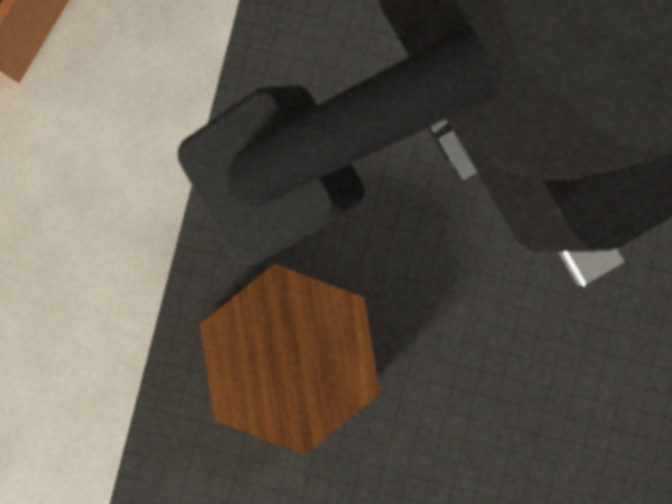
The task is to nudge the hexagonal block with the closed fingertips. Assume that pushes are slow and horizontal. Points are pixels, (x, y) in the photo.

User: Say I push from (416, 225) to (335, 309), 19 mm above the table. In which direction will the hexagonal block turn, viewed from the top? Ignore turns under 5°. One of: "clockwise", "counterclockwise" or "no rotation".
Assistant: no rotation
